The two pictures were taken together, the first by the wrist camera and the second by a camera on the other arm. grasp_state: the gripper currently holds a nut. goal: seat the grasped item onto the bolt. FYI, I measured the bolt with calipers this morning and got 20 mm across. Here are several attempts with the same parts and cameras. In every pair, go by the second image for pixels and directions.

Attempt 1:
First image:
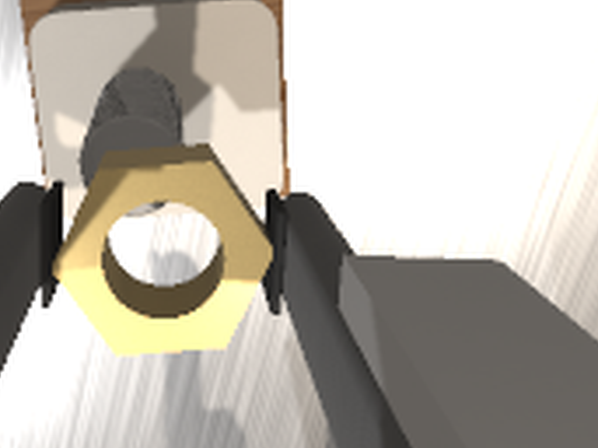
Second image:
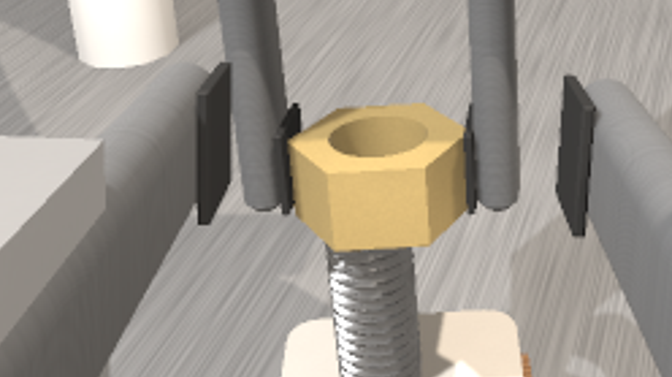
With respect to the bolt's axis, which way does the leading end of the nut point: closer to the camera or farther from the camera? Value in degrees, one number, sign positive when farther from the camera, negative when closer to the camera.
-5

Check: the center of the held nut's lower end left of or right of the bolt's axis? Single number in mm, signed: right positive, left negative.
3.9

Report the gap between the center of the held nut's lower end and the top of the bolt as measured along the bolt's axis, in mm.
3.8 mm

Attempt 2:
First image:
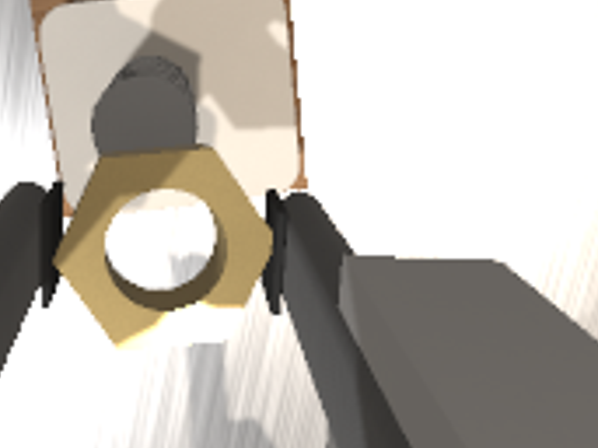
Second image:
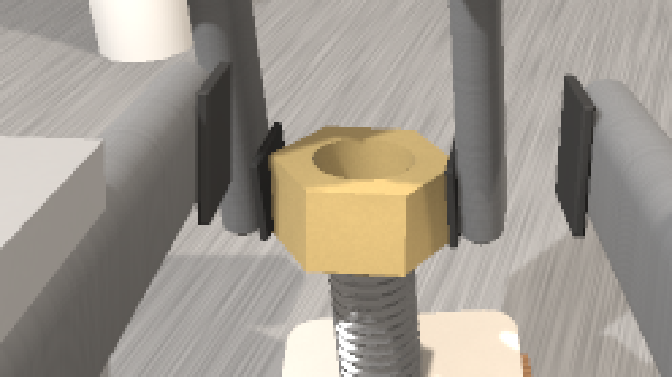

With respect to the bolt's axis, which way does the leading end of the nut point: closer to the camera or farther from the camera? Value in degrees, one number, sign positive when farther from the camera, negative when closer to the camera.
-6

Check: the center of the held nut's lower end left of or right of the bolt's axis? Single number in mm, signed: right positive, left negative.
-1.2

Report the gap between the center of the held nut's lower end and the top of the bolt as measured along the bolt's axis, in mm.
2.8 mm

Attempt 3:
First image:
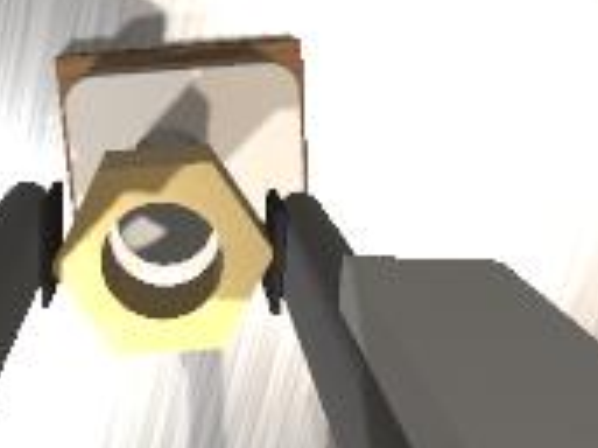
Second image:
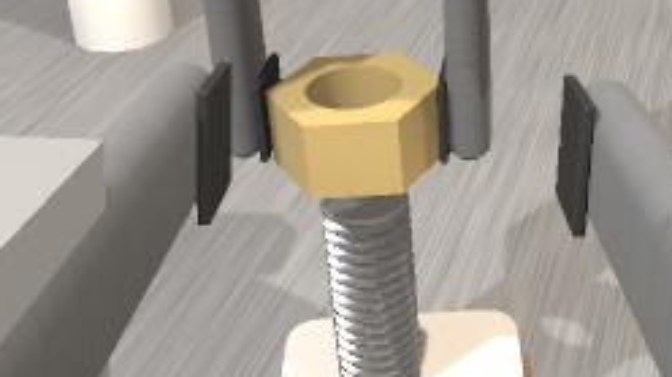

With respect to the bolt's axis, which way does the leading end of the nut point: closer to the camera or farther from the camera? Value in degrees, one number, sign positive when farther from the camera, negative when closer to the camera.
0

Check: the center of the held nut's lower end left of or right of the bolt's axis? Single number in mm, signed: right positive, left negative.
0.0

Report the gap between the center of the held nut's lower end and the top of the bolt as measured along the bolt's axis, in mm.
9.8 mm

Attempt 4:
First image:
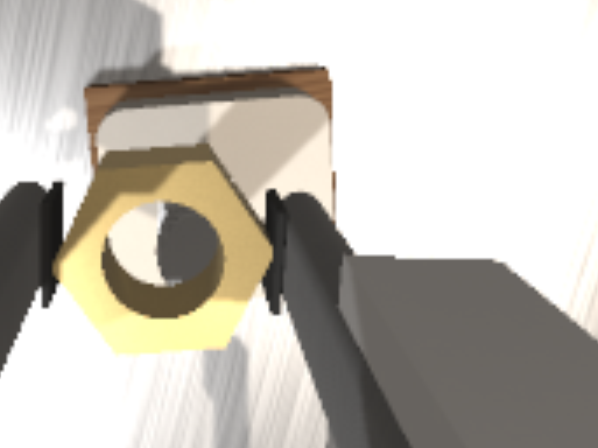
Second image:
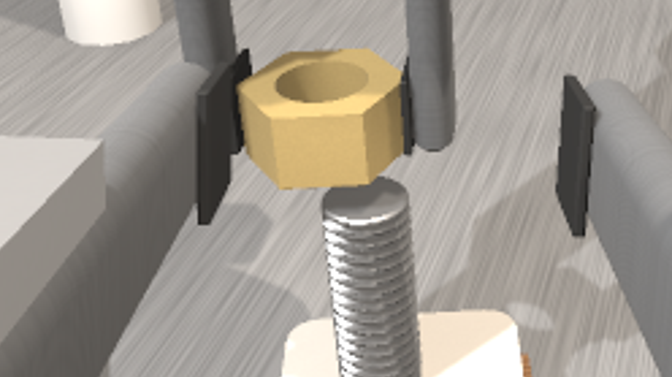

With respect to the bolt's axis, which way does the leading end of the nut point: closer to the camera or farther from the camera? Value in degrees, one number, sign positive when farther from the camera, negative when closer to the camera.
0

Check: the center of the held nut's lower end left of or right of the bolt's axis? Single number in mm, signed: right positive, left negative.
-6.7

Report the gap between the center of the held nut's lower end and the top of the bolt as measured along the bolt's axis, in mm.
7.8 mm
